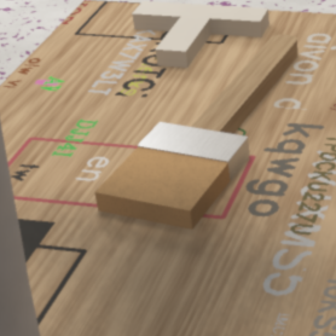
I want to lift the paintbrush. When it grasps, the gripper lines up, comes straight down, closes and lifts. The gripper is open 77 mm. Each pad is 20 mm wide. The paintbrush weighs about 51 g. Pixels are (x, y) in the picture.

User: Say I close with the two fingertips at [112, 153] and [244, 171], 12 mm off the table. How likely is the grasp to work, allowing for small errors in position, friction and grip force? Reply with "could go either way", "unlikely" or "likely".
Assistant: could go either way
